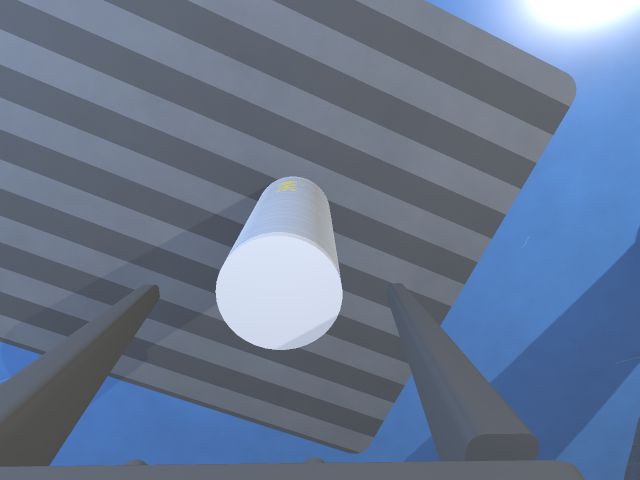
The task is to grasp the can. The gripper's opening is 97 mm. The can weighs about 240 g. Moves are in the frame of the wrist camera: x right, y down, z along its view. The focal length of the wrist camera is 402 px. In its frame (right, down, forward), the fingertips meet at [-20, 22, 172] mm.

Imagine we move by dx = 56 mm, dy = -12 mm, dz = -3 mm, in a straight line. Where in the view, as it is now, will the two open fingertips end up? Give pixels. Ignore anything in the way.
[291, 262] and [521, 262]

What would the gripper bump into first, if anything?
The can
